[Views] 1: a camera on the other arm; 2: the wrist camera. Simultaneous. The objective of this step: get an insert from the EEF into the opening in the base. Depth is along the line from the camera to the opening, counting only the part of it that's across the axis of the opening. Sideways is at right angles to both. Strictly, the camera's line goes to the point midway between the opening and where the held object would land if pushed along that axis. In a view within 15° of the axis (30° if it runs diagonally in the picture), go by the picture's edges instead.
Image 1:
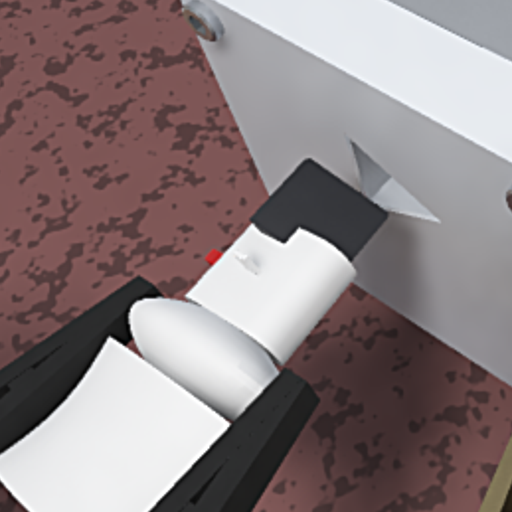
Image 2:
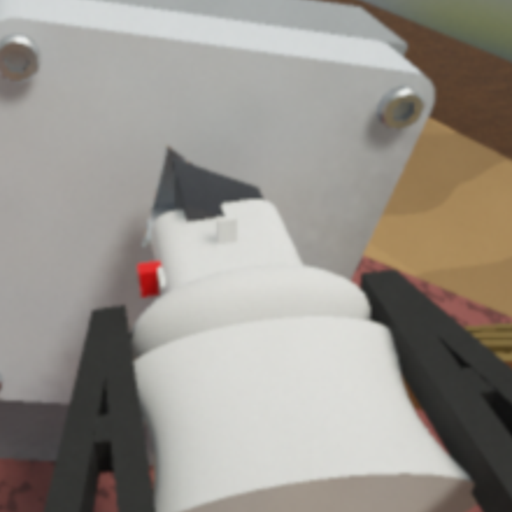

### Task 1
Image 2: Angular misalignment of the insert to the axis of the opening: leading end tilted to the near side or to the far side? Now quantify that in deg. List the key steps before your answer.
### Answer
If it were straight, the insert would be seen about 34° from end-on
It's seen about 37° from end-on
Its tail end leans 37 - 34 = 3° to the far side, so its leading end points to the near side
Answer: near side, 3°
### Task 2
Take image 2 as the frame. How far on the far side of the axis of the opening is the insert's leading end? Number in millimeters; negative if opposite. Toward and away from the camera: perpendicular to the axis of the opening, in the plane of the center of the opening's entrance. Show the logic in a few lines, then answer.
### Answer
Image 2: leading end at (201, 193), opening at (187, 201)
Image 1: leading end at (349, 196), opening at (383, 187)
Let g be the gap along the axis, d the offset away from image 2's camera, and s the offset to the right in image 2
s ≈ 2.6 mm
In image 2 it looks -0.5 mm out along the axis: 0.56 g + 0.83 d - 0.02 s = -0.5
In image 1 it looks 4.1 mm out along the axis: 0.93 g + 0.19 d - 0.3 s = 4.1
Solving: g = 6.2 mm, d = -4.7 mm
Answer: -4.7
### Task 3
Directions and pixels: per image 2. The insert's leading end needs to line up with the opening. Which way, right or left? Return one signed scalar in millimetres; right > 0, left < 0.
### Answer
-2.6
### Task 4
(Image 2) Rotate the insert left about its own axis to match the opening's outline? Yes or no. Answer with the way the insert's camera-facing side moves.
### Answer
no
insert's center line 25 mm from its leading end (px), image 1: (229, 334)
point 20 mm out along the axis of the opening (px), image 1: (293, 284)
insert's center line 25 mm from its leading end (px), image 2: (240, 308)
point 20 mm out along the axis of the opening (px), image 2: (211, 277)
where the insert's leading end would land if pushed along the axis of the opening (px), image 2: (194, 172)
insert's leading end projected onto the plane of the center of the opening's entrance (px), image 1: (377, 167)
